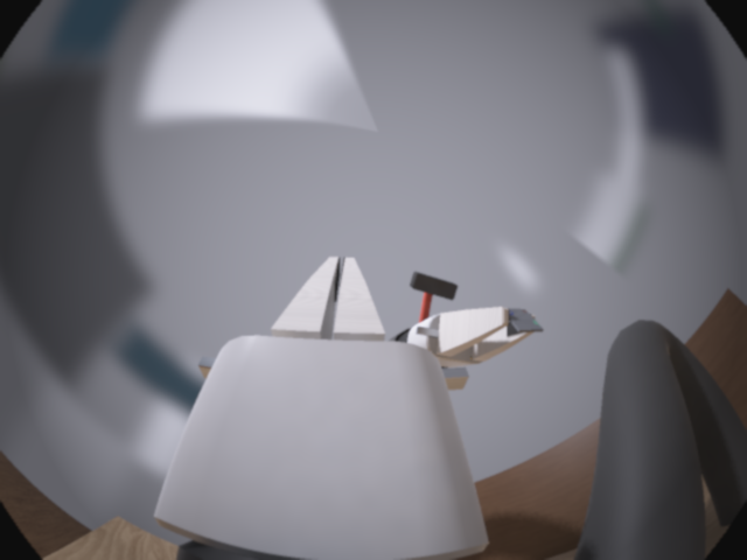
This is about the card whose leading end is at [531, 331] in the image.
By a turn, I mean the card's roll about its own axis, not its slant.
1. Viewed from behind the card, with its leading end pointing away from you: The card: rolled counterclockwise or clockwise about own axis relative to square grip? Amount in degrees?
clockwise, 11 degrees
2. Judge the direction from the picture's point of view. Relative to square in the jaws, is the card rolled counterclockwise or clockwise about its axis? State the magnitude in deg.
counterclockwise, 11 degrees
